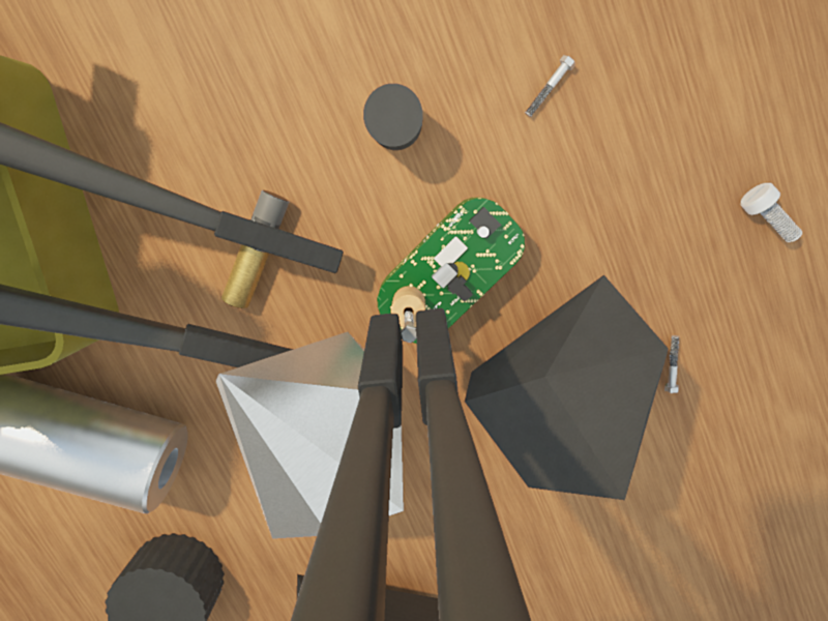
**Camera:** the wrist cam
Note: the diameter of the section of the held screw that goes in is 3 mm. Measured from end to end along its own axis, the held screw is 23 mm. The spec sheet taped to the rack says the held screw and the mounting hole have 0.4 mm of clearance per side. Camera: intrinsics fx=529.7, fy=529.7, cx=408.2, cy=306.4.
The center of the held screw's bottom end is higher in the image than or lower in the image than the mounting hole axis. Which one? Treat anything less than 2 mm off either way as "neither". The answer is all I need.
neither
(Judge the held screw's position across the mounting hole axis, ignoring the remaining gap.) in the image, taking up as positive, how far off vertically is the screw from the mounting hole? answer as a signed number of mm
-1 mm
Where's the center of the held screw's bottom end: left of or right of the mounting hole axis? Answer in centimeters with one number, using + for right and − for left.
0.0
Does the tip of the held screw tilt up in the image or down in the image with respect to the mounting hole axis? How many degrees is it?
0°
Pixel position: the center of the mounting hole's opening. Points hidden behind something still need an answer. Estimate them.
[408, 312]
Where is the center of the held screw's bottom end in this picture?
[408, 315]
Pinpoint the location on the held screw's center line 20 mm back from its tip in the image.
[409, 332]
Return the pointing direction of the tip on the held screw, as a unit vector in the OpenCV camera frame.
[-0.01, -0.23, 0.97]
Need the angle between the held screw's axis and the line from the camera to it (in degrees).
14°
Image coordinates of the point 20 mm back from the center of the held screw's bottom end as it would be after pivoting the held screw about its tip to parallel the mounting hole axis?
[407, 332]
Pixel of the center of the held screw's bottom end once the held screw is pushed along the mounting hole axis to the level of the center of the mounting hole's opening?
[408, 314]
